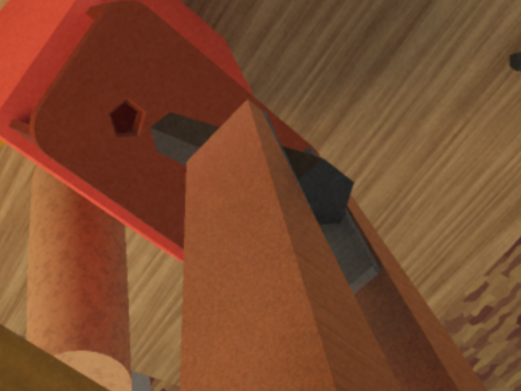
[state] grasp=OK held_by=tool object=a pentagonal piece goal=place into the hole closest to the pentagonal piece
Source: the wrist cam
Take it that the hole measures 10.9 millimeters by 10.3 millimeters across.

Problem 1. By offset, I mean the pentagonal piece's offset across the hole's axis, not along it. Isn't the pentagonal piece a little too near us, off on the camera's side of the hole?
Yes
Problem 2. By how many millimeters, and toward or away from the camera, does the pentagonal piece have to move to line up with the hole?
3.8 mm away from the camera.
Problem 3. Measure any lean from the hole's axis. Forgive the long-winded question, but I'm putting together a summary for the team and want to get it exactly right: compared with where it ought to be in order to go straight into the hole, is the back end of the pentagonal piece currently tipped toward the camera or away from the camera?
Toward
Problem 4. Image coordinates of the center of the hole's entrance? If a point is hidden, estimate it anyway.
(127,119)
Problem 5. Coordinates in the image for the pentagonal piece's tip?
(169,133)
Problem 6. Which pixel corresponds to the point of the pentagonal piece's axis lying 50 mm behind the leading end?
(261,170)
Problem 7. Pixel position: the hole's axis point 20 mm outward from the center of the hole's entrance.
(157,125)
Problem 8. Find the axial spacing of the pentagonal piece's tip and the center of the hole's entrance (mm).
34.7 mm
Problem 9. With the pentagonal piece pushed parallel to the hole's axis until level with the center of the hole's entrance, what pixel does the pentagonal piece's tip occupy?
(115,120)
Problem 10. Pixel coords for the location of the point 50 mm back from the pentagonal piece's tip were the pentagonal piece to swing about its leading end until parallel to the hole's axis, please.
(300,164)
